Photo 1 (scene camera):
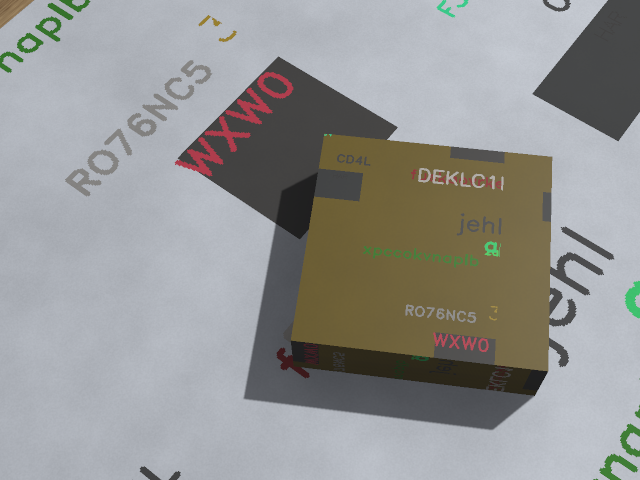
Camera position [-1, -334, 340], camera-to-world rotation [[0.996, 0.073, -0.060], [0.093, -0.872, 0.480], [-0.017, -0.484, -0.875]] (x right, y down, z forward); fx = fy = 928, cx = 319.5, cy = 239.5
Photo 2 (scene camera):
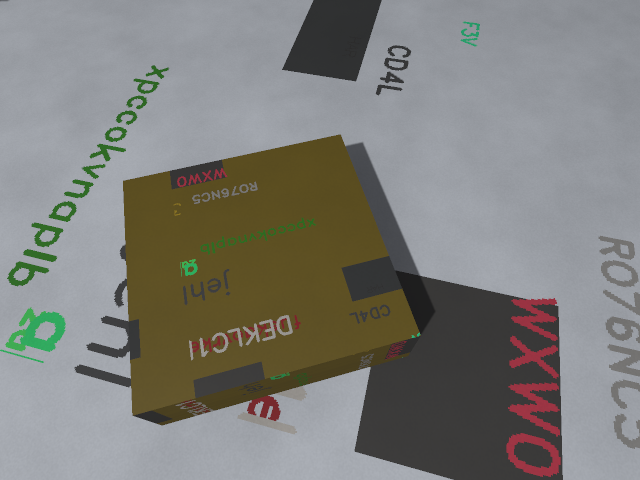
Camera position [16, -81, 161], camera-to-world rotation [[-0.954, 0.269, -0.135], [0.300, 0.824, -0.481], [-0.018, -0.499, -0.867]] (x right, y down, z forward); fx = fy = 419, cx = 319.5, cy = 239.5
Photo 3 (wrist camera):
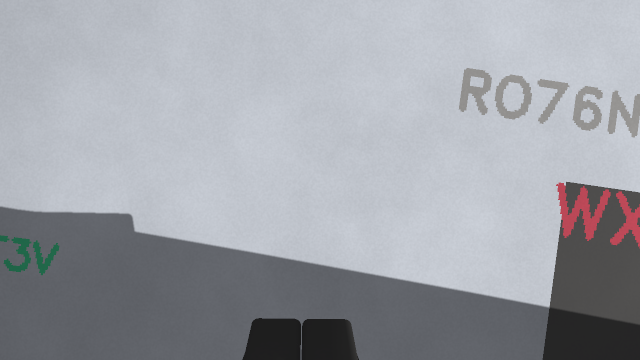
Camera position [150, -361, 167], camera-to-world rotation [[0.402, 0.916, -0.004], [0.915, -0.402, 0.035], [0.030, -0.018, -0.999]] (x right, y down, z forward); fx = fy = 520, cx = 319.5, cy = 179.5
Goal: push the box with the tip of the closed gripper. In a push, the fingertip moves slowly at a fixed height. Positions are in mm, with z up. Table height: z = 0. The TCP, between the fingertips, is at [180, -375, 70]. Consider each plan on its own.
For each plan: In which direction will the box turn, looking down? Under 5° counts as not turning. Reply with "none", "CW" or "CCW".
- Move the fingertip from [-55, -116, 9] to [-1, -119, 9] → CW
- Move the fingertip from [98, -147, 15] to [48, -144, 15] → CCW
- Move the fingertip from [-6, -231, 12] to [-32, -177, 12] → CW
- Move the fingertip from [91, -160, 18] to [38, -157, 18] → none
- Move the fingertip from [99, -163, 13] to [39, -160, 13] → none
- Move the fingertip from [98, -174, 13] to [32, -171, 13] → CW
